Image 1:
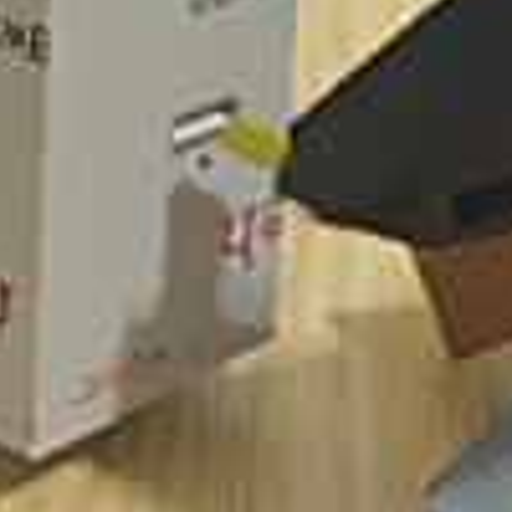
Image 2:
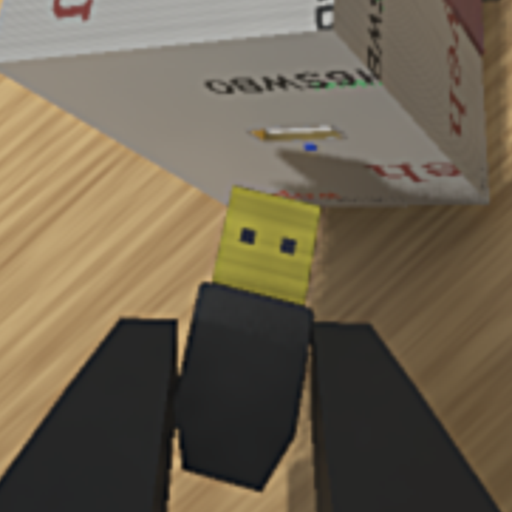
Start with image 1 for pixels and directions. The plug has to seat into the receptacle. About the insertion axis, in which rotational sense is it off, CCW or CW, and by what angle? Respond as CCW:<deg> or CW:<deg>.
CW:26.5

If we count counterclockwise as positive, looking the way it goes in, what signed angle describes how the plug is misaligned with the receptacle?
-26.5°

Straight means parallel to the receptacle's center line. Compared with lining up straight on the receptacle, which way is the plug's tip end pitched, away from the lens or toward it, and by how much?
Away from the lens, 6.5°

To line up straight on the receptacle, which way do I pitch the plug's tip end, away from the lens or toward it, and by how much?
Toward the lens, 6.5°

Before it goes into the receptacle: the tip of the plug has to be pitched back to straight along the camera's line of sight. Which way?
Toward the lens

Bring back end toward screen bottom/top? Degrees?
Toward screen top, 3.9°

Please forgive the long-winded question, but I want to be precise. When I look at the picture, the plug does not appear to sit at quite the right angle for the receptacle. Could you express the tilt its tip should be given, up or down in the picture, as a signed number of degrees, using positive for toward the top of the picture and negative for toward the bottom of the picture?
-3.9°

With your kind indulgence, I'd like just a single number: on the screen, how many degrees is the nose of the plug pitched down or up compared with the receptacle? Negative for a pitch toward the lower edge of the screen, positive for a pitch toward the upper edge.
+3.9°

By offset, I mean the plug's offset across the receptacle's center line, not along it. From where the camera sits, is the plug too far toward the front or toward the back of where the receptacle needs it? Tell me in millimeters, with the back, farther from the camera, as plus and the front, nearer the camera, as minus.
-2.0 mm

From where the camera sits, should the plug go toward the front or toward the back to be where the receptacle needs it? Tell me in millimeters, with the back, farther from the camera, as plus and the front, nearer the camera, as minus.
+2.0 mm

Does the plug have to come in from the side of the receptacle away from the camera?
No
